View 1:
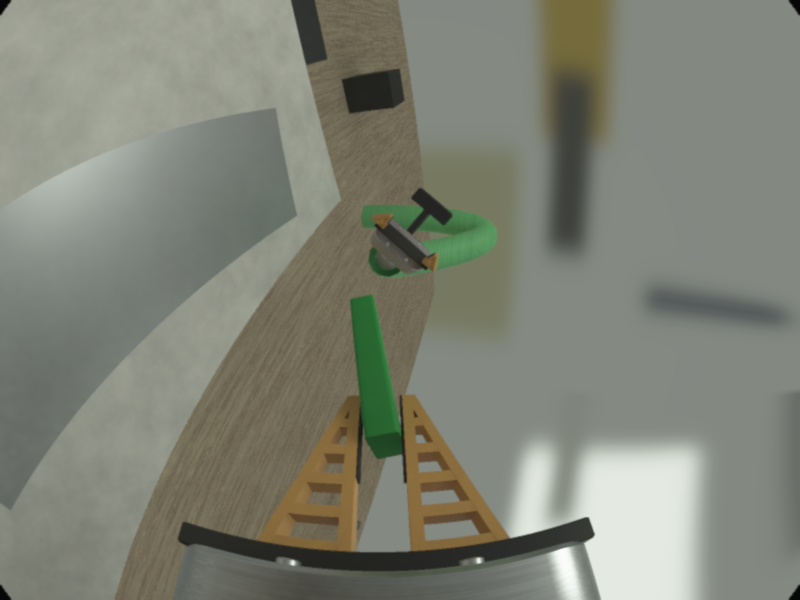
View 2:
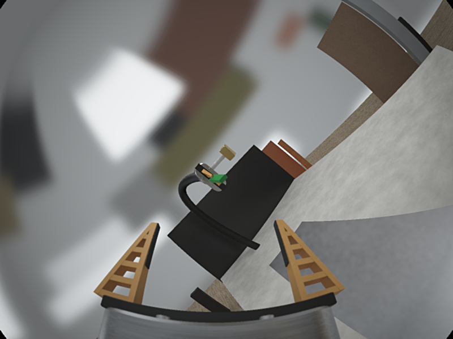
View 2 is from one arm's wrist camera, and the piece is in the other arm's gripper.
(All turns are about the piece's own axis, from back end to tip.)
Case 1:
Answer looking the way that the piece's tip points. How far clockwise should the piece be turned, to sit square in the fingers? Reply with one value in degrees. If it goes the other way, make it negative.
7
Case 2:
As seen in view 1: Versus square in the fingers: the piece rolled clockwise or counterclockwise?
Counterclockwise
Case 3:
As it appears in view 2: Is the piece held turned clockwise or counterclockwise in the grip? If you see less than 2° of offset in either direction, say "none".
Clockwise
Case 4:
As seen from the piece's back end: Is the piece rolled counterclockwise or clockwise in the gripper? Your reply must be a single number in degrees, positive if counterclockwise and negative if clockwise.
7
